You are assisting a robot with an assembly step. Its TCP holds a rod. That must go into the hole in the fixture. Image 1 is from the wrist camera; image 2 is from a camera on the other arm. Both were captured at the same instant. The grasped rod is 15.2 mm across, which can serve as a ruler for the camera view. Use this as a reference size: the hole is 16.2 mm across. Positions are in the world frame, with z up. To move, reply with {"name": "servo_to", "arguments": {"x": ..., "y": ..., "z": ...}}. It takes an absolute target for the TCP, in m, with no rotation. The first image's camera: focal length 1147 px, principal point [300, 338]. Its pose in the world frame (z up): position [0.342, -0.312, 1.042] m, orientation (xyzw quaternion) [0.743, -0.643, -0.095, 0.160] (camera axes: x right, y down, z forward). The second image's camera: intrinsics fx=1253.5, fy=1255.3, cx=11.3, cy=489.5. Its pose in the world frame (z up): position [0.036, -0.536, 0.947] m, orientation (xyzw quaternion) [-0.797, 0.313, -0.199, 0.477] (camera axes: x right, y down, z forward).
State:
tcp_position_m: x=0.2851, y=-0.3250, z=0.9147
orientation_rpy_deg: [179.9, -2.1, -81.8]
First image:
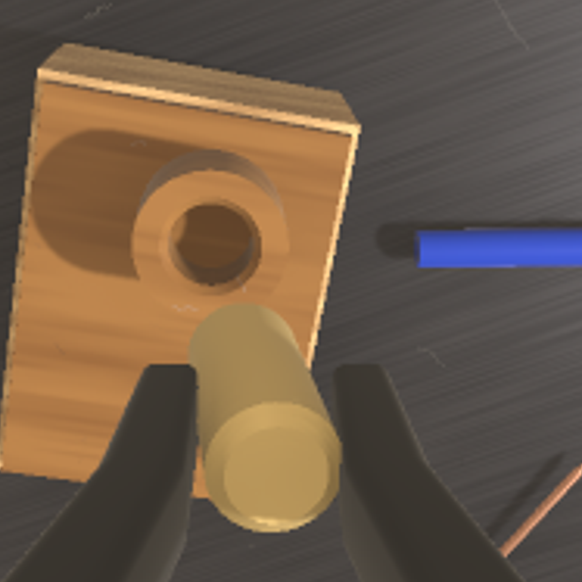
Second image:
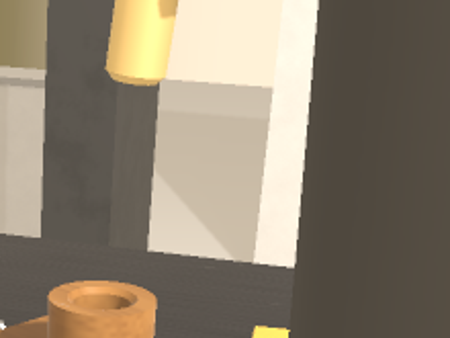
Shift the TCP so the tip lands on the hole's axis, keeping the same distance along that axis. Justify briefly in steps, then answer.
Now at x=0.2851, y=-0.3250, z=0.9147
Move by x=-0.0026, y=0.0045, z=0.0000
x: 0.2851 - 0.0026 = 0.2825
y: -0.3250 + 0.0045 = -0.3205
z: 0.9147 + 0.0000 = 0.9147
Final answer: {"name": "servo_to", "arguments": {"x": 0.2825, "y": -0.3205, "z": 0.9147}}
